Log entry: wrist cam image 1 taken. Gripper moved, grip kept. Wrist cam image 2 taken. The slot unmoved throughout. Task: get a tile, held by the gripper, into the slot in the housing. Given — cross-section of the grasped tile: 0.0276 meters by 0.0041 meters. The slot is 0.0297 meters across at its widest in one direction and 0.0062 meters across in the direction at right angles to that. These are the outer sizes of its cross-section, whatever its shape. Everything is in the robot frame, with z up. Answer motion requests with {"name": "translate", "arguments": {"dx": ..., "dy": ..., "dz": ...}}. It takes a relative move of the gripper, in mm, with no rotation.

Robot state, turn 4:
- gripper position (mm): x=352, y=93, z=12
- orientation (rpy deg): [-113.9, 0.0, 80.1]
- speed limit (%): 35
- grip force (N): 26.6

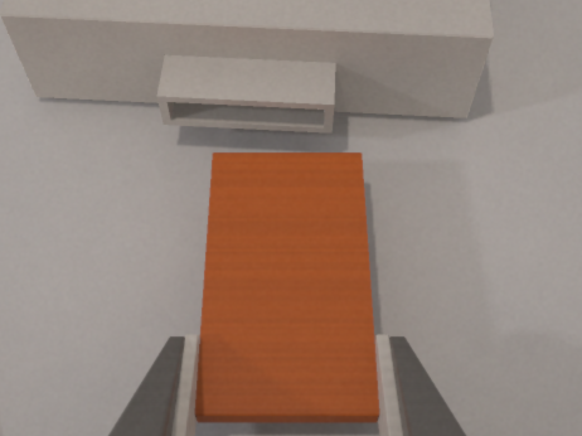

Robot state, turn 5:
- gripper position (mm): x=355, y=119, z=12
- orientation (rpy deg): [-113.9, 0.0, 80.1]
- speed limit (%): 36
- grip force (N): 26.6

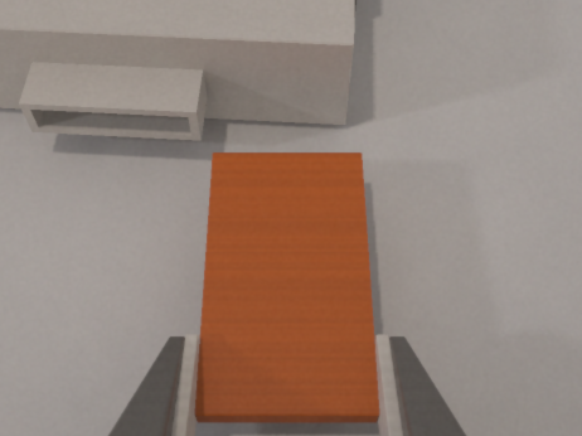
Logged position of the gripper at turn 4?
x=352, y=93, z=12

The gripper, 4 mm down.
{"name": "translate", "arguments": {"dx": 0, "dy": 0, "dz": -4}}
